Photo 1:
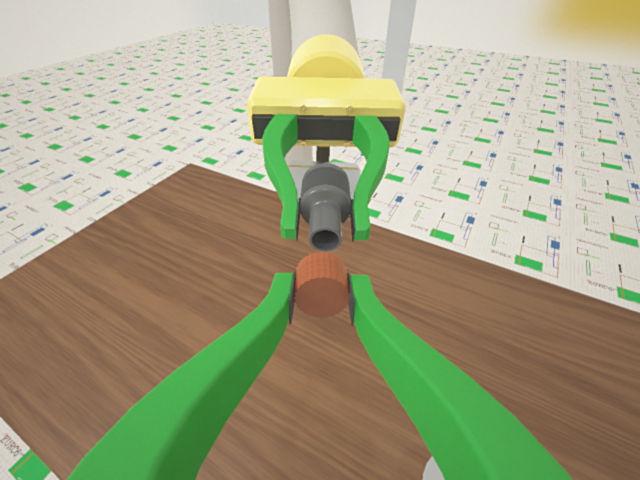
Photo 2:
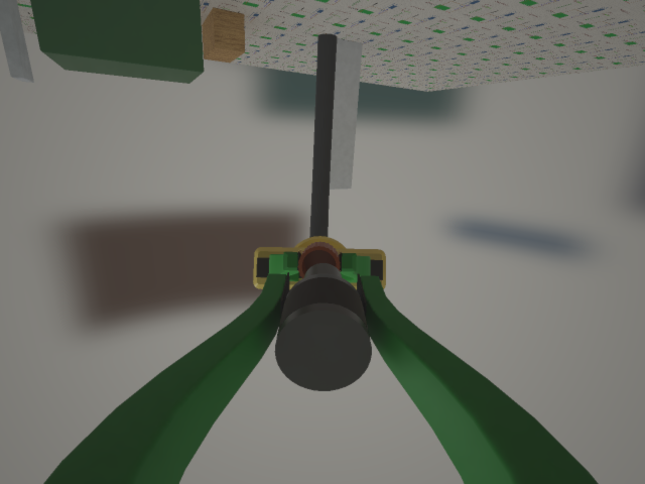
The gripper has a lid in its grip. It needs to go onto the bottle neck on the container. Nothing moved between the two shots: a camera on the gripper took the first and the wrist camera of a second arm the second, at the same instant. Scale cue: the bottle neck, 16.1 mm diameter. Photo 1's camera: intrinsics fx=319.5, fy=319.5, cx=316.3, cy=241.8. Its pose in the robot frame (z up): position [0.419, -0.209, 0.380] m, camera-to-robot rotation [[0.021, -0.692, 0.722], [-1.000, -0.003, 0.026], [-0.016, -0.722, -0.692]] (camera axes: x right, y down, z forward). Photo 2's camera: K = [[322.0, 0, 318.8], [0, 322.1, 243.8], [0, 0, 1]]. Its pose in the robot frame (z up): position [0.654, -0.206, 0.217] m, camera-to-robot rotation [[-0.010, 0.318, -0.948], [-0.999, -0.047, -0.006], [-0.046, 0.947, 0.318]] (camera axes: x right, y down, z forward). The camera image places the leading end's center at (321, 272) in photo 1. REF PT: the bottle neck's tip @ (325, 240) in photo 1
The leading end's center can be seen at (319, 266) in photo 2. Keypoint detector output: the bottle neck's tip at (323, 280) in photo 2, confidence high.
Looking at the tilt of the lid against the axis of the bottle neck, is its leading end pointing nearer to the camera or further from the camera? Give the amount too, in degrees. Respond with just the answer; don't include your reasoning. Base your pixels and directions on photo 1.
11° further
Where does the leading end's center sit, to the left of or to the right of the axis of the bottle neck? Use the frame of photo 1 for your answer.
left
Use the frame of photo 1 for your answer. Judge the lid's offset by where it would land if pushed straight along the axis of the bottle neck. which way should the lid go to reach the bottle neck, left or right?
right
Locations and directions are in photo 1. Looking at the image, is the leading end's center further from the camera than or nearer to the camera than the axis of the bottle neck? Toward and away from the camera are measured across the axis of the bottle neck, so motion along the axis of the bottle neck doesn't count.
nearer
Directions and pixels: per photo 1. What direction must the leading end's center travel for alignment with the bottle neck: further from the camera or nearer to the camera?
further
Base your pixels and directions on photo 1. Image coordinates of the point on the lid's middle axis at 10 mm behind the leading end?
(321, 288)
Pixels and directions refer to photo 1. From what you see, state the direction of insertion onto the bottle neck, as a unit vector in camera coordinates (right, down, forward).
[0.02, -0.70, 0.71]
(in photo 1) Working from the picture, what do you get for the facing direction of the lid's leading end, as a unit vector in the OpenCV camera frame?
[-0.02, -0.56, 0.83]
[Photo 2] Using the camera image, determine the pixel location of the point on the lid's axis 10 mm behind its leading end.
(319, 262)
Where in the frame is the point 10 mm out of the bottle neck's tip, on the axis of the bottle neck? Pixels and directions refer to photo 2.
(323, 270)
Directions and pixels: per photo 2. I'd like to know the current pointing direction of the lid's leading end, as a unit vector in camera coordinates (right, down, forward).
[-0.04, 0.15, -0.99]
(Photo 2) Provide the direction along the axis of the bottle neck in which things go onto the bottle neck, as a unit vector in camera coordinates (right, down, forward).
[-0.01, 0.33, -0.94]
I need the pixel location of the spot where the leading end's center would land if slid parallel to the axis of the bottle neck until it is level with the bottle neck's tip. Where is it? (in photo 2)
(318, 288)
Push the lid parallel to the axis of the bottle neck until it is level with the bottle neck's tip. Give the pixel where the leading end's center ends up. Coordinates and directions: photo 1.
(321, 234)
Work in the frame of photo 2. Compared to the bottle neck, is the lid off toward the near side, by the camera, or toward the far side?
Toward the far side, 4.0 mm.
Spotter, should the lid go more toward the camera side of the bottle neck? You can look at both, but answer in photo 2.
Yes
